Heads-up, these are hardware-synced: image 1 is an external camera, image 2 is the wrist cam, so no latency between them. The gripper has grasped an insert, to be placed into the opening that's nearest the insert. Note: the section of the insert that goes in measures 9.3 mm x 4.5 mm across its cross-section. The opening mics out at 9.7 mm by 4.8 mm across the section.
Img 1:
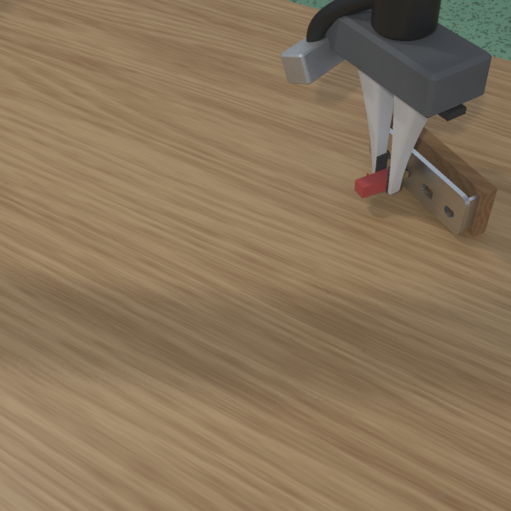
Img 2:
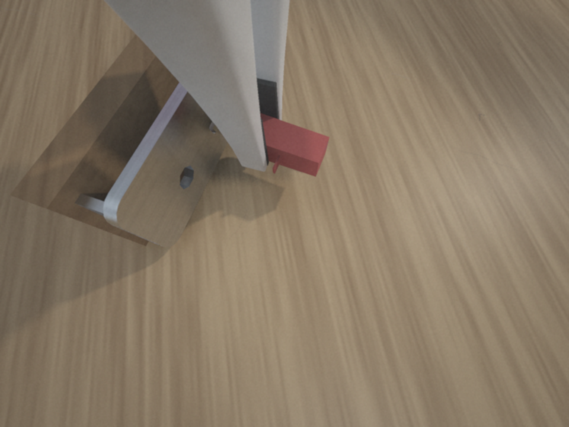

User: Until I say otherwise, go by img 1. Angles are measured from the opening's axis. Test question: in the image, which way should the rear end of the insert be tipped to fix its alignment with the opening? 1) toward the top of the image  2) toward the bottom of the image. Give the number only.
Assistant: 2
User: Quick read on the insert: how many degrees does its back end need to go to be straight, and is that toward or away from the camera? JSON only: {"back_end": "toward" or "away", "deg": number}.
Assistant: {"back_end": "toward", "deg": 2}
